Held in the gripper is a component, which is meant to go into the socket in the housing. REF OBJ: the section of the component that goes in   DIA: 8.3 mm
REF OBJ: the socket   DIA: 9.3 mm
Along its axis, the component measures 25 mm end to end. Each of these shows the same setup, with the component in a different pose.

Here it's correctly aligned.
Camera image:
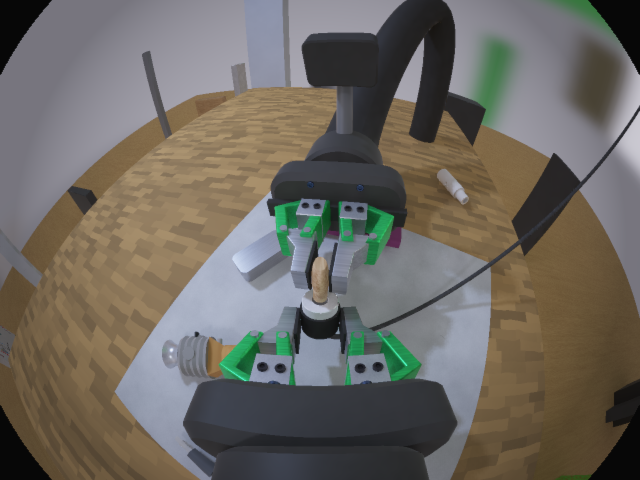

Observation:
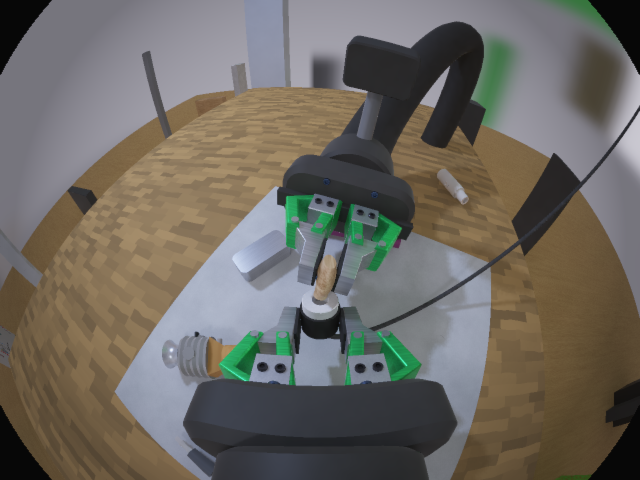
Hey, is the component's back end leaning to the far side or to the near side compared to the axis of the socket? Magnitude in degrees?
0°
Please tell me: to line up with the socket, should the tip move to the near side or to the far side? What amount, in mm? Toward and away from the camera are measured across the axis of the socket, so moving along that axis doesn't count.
near side, 0.4 mm
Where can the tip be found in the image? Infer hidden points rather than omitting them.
(320,295)
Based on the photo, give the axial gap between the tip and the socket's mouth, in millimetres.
2.7 mm
